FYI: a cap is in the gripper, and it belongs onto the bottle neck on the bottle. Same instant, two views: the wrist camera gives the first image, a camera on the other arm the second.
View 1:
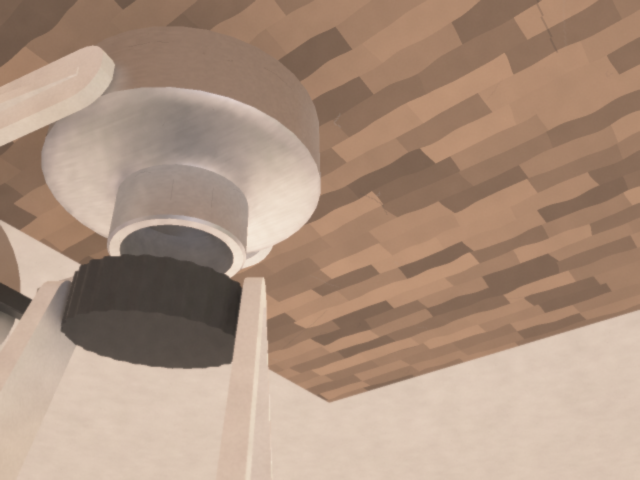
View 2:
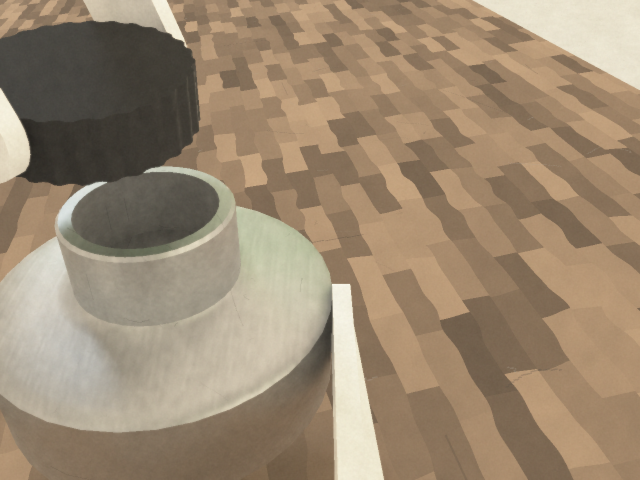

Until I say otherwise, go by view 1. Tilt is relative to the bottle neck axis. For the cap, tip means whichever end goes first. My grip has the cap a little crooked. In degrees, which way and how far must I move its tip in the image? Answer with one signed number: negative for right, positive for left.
3°
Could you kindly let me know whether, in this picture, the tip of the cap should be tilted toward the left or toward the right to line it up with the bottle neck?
The tip should be tilted toward the left.
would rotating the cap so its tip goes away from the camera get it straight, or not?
yes
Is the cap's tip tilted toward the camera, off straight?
Yes.
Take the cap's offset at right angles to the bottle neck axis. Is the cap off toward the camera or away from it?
toward
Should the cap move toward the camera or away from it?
away
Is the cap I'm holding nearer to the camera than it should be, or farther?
It's nearer than it should be.
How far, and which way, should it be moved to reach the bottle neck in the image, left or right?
2.3 mm right
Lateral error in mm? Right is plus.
-2.3 mm
